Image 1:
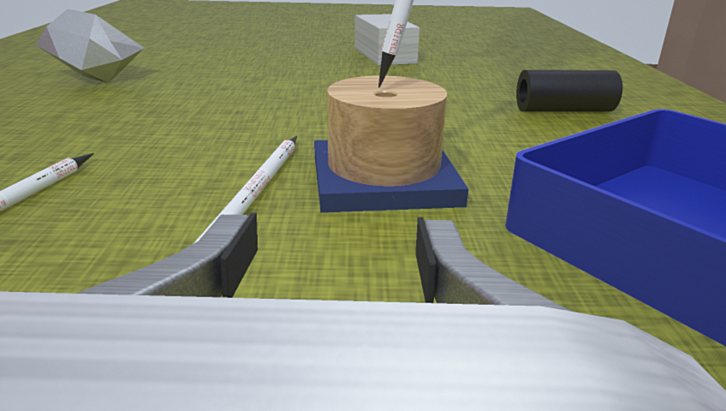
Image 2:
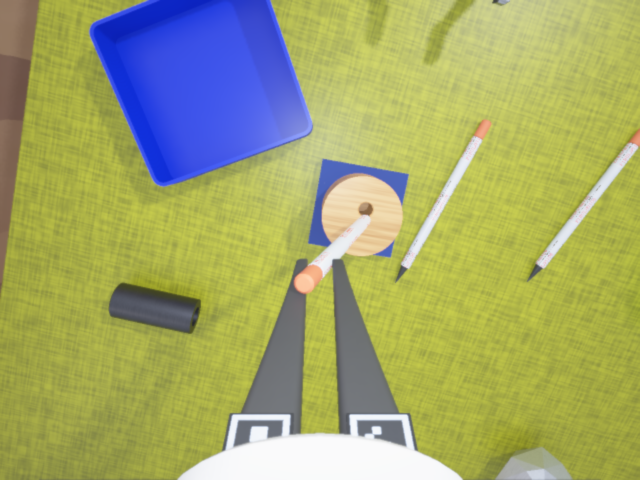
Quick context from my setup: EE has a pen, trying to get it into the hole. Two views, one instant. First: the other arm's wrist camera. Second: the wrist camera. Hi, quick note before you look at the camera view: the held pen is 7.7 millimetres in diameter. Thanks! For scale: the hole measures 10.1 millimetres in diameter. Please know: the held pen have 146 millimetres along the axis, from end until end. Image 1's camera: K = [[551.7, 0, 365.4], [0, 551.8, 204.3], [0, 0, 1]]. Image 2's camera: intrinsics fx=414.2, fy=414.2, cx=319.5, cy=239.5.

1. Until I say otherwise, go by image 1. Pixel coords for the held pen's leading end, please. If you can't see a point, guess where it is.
(378, 87)
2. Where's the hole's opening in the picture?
(385, 93)
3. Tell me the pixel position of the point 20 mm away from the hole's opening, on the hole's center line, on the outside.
(387, 50)
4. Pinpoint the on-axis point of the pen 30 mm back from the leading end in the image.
(398, 23)
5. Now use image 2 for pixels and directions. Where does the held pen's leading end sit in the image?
(368, 216)
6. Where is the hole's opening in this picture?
(365, 209)
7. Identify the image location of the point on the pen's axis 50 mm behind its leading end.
(354, 230)
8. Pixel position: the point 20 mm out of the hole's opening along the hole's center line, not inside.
(369, 214)
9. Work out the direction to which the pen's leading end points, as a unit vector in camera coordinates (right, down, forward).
[0.28, -0.23, 0.93]
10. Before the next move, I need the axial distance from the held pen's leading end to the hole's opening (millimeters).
1.9 mm
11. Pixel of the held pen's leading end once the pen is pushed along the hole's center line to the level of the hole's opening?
(368, 215)
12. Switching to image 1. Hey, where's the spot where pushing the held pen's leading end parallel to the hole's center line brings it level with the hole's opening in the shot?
(378, 91)
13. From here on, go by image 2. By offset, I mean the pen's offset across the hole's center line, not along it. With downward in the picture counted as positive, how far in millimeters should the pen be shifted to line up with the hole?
-4.1 mm
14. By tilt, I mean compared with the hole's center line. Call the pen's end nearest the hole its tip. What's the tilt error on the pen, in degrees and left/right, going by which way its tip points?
16° right
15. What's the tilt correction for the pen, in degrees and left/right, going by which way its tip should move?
16° left
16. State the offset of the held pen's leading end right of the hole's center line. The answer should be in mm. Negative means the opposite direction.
2.1
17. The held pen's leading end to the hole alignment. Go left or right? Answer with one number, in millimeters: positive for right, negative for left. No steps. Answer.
-2.1
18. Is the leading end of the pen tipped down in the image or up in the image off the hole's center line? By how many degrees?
up, 1°
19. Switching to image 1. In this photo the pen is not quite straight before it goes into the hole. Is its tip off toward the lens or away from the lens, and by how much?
Toward the lens, 6°
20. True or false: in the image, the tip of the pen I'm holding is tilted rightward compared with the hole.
False
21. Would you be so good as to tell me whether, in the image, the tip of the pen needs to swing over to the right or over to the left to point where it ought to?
It needs to swing 15° over to the right.
